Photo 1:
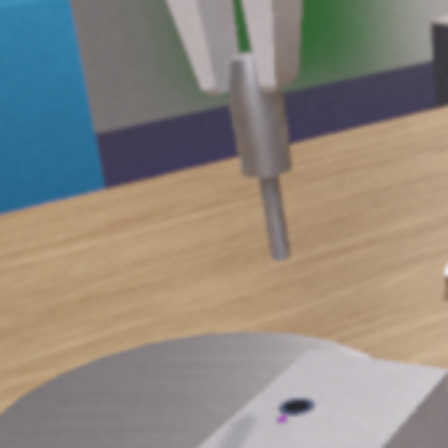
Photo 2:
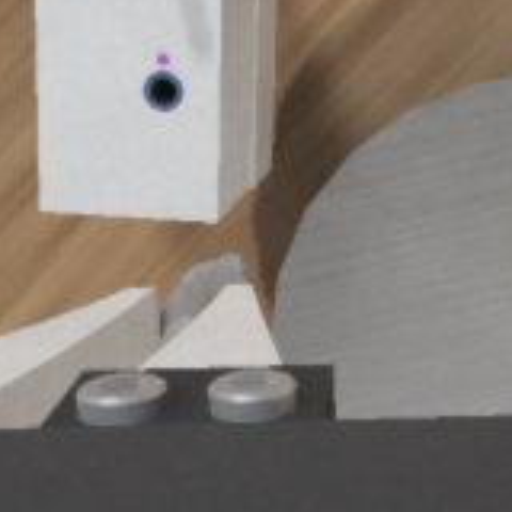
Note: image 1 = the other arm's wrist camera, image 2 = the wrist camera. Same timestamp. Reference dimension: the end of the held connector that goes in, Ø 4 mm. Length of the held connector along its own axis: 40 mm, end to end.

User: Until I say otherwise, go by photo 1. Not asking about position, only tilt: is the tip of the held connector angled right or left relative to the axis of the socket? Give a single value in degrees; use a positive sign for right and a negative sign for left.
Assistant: 2

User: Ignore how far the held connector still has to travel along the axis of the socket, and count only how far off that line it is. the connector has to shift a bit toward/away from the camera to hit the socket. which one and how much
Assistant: toward, 28.1 mm

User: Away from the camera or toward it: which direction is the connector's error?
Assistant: Away from the camera.
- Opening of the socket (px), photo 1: (296, 406)
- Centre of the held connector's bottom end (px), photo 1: (281, 258)
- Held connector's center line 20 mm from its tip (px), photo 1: (265, 160)
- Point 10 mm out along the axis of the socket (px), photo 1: (290, 356)
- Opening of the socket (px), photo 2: (163, 91)
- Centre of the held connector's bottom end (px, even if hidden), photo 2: (231, 264)
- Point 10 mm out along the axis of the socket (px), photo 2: (148, 97)
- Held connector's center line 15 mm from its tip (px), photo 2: (217, 289)
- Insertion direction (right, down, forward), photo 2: [0.00, -0.26, 0.97]
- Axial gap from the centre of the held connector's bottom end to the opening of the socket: 18.0 mm
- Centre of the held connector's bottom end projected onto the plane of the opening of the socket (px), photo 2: (250, 239)
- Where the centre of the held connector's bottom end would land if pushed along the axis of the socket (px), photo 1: (291, 340)

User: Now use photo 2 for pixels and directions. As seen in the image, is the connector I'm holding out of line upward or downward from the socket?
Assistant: downward

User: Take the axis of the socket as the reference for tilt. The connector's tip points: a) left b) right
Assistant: a

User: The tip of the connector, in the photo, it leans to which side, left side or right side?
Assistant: left
